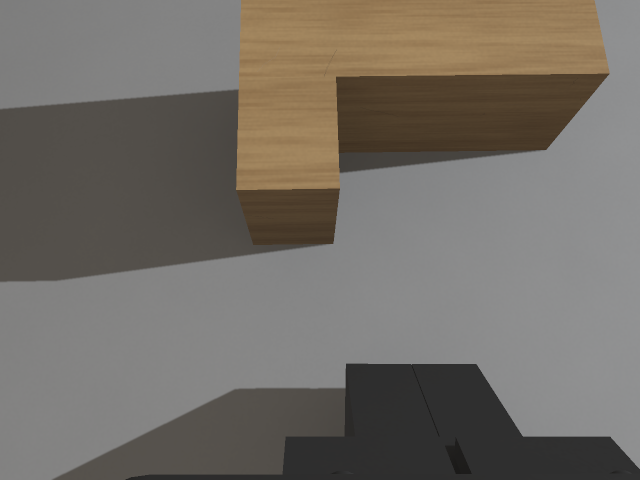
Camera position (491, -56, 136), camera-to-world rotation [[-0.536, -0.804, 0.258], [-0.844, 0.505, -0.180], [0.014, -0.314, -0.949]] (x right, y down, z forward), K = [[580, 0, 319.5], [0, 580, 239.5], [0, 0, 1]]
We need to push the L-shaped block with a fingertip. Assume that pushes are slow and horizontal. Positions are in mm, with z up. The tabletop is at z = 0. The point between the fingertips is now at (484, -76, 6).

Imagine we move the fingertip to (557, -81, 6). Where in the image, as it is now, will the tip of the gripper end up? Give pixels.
(256, 139)

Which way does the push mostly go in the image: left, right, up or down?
up

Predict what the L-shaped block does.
It slides, and turns clockwise by about 40° (seen from above).

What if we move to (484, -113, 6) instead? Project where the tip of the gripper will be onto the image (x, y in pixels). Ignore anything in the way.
(542, 316)
